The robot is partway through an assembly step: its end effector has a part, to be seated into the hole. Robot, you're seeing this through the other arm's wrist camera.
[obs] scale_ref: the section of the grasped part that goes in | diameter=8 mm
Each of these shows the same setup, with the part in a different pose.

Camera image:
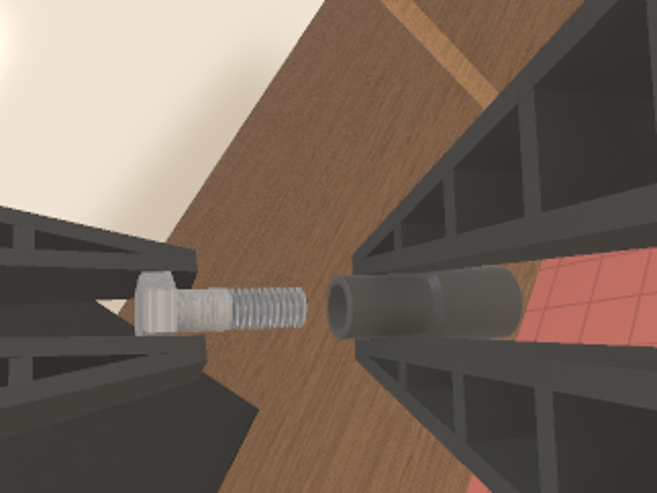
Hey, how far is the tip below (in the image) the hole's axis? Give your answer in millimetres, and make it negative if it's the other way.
-0.3
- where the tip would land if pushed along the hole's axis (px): (338, 306)

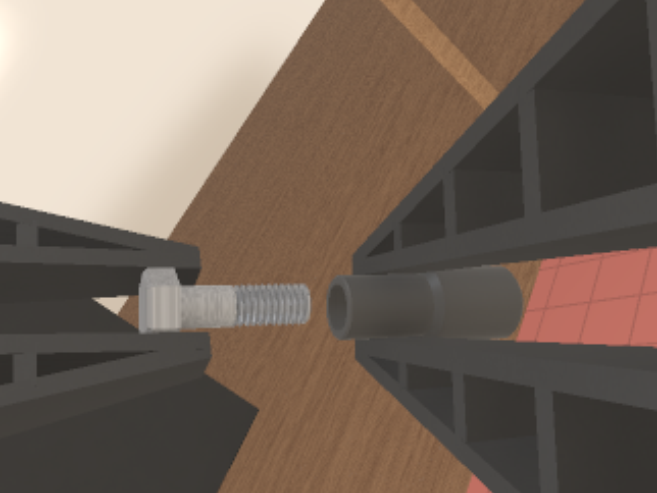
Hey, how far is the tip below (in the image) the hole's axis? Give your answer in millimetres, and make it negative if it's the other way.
-1.0
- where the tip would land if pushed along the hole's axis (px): (339, 302)

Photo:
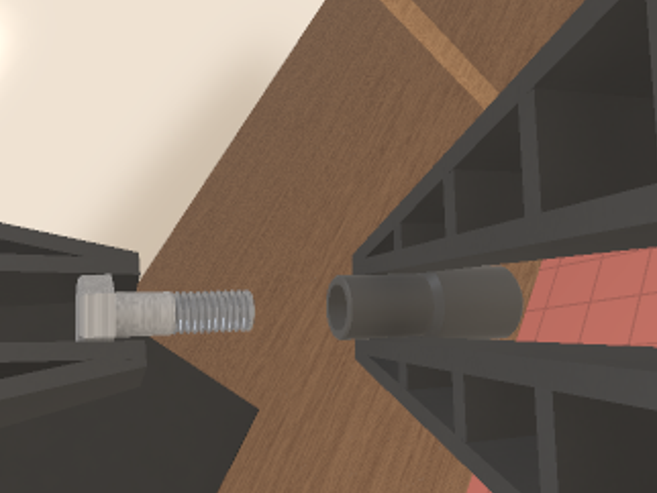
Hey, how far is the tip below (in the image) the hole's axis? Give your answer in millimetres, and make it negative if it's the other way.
0.0
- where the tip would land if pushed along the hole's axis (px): (337, 307)

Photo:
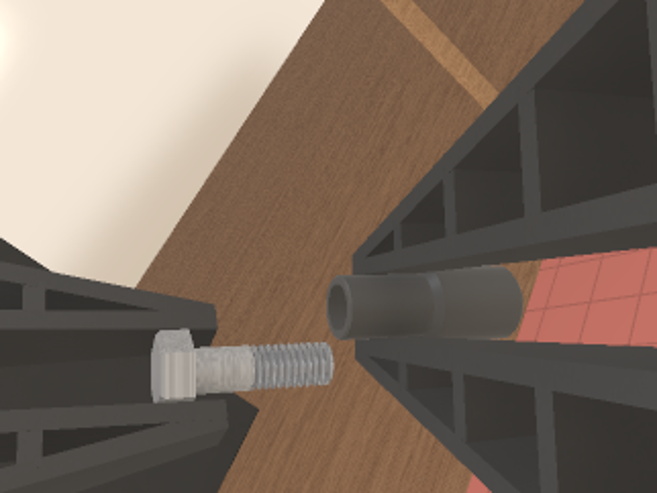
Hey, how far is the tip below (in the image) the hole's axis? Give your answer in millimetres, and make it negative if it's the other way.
10.4
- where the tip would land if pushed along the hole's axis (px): (358, 361)

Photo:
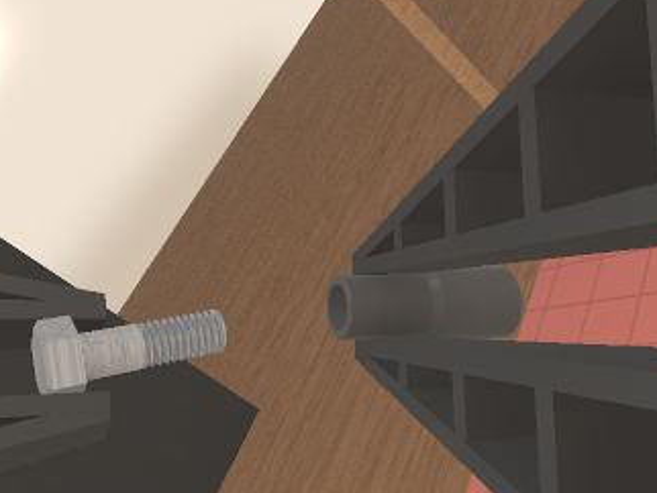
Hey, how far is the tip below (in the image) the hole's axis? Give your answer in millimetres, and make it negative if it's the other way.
3.4
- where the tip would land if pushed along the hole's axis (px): (343, 324)

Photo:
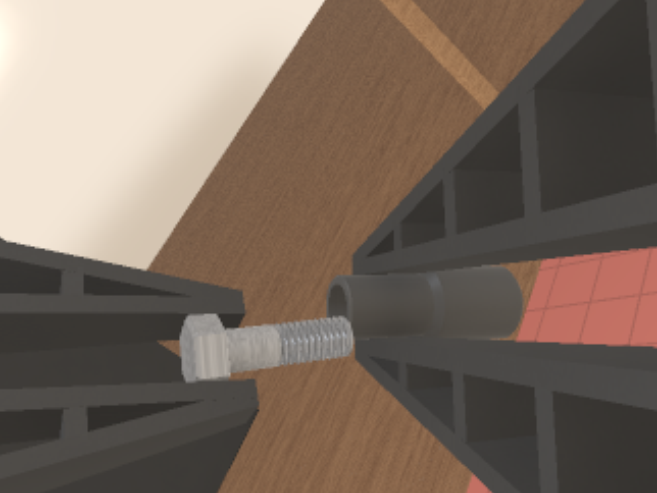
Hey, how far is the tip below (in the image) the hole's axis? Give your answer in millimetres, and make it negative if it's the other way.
5.6
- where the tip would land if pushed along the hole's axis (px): (347, 336)

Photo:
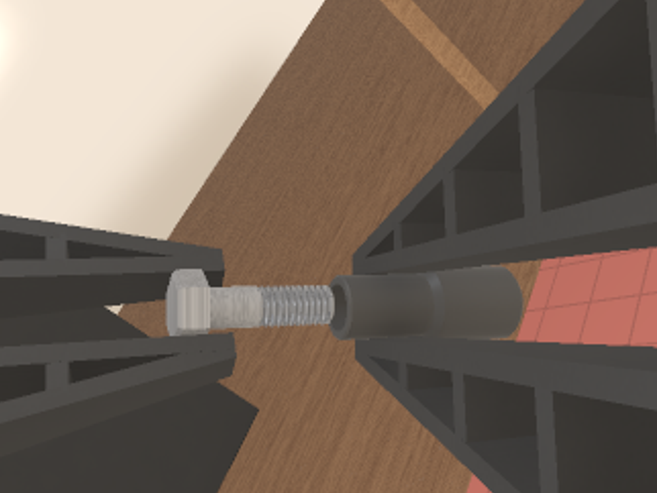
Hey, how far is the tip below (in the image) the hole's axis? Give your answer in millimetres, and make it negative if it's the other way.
-0.6
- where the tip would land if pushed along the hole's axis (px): (336, 304)

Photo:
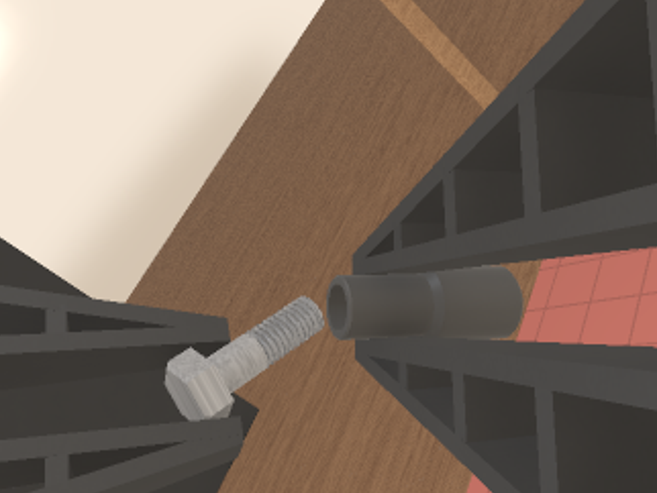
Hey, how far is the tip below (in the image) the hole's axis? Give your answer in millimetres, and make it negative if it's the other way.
0.8
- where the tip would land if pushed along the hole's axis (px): (334, 311)
